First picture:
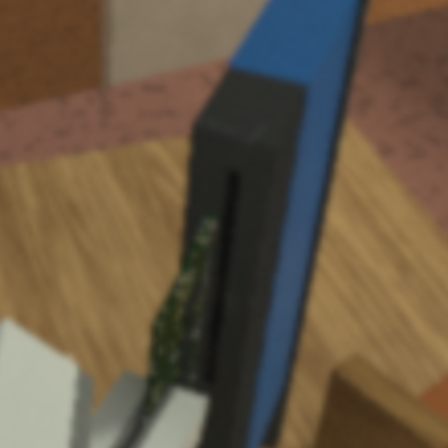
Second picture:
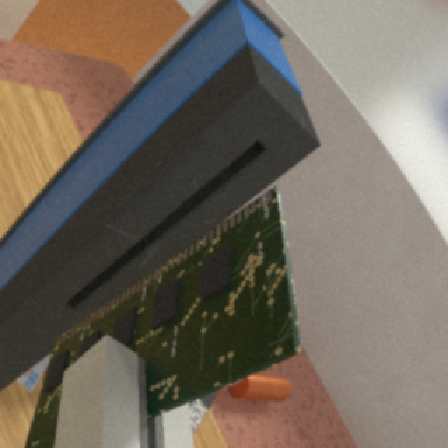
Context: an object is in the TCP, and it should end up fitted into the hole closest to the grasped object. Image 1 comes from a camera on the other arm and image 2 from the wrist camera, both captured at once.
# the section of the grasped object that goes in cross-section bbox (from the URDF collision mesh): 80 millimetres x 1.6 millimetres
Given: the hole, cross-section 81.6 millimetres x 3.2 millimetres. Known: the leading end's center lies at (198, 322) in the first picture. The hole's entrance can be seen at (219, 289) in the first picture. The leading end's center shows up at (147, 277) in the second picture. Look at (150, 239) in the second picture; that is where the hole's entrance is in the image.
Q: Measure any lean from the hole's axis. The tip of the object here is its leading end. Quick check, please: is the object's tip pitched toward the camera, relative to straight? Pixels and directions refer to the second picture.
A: Yes
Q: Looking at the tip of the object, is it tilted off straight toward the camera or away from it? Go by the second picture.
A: Toward
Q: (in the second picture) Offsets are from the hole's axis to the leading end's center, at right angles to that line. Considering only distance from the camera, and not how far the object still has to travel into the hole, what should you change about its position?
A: Move it farther from the camera
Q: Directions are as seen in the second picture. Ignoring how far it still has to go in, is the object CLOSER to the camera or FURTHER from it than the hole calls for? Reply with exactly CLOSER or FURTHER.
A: CLOSER
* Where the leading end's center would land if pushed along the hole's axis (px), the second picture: (154, 233)
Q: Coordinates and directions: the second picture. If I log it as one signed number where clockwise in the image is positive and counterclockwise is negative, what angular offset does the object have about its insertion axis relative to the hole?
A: 2°
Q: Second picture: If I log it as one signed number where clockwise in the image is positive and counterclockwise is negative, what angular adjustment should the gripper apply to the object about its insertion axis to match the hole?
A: -2°
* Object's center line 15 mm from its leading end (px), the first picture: (179, 362)
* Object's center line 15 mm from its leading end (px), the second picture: (139, 325)
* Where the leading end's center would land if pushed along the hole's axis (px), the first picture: (218, 282)
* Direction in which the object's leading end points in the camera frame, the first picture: [0.34, -0.65, 0.68]
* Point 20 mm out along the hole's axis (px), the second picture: (141, 291)
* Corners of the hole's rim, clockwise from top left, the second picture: (65, 305), (256, 143), (265, 151), (72, 309)
